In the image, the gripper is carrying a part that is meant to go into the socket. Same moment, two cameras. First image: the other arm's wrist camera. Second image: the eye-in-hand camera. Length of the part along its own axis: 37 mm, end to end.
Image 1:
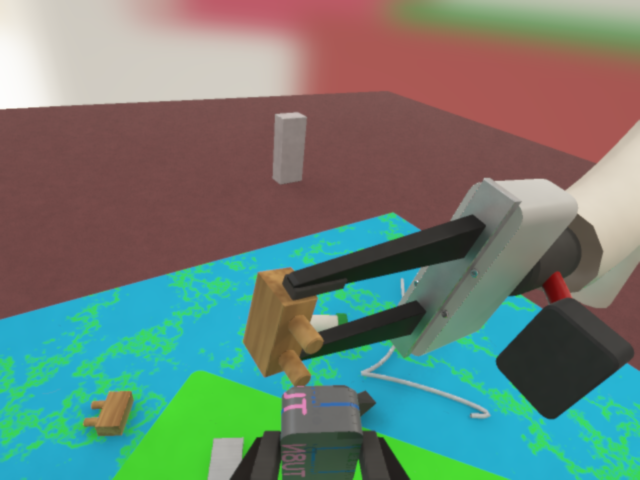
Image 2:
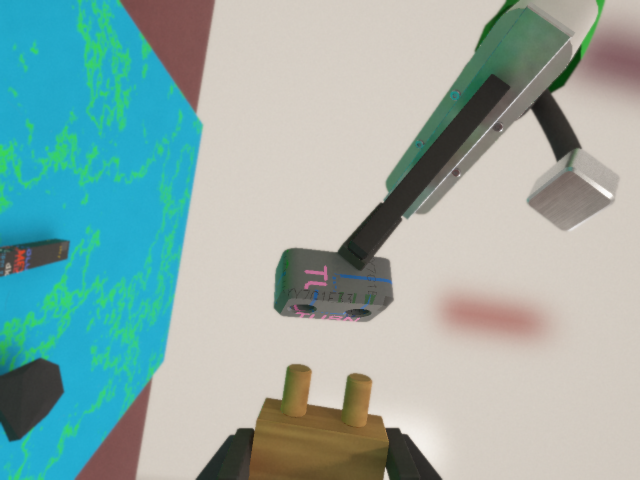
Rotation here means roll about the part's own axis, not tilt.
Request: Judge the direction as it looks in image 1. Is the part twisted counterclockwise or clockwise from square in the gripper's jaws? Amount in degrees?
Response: Clockwise, 2.2 deg

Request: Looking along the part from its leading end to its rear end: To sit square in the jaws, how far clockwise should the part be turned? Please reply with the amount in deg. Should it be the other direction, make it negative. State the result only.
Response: -2.2

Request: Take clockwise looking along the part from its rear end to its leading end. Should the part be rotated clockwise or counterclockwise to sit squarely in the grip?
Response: Clockwise
